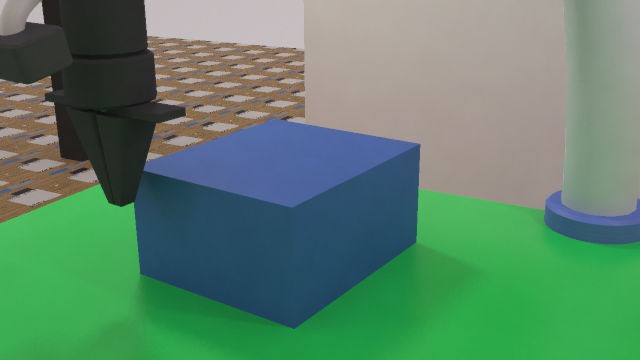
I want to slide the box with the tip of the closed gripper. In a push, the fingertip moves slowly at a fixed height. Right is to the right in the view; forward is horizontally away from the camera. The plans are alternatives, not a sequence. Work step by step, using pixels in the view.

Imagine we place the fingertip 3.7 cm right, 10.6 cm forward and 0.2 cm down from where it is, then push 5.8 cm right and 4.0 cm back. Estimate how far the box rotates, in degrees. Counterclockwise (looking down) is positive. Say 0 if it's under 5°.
Center of mass: (283, 207)
Path: (196, 160) to (261, 175)
The line of the push goes through the center of mass.
That leaves almost no lever to turn it.
Answer: 0

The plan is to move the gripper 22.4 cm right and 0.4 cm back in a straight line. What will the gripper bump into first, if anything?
Path of the gripper's tip: (121, 203) to (436, 204)
Height above the table: 6.8 cm to 6.8 cm
After 2.2 cm, a finger hits the box at (158, 174).
Answer: The box

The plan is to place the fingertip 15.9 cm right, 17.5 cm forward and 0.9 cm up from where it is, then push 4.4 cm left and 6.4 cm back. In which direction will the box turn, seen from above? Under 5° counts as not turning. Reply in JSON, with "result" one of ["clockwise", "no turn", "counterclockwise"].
Center of mass: (283, 207)
Path: (338, 126) to (288, 146)
Looking along the push, its line passes 3.1 cm right of the center of mass.
Pushing on the right turns it counterclockwise.
Answer: {"result": "counterclockwise"}

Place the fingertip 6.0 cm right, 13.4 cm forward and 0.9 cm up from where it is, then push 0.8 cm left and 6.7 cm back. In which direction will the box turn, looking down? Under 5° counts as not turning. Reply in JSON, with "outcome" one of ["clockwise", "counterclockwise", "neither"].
Center of mass: (283, 207)
Path: (226, 139) to (206, 162)
Looking along the push, its line passes 6.2 cm right of the center of mass.
Pushing on the right turns it counterclockwise.
Answer: {"outcome": "counterclockwise"}

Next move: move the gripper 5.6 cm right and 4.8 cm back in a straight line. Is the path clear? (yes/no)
Path of the gripper's tip: (121, 203) to (189, 229)
Height above the table: 6.8 cm to 6.8 cm
Nothing is in the way.
Answer: yes
